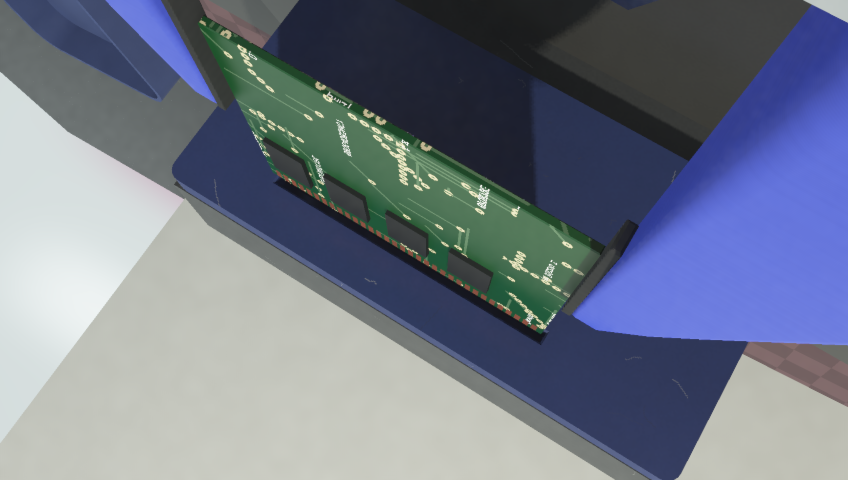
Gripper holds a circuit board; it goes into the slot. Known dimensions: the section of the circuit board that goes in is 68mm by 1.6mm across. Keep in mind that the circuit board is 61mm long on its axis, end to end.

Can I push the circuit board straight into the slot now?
Yes. It's lined up and straight, so guide it straight in.
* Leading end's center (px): (404, 248)
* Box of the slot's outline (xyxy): [276, 173, 544, 341]
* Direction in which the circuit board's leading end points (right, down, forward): [0.01, 0.29, 0.96]
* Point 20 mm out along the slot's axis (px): (404, 227)
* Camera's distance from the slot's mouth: 17.7 cm
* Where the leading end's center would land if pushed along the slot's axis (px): (405, 253)
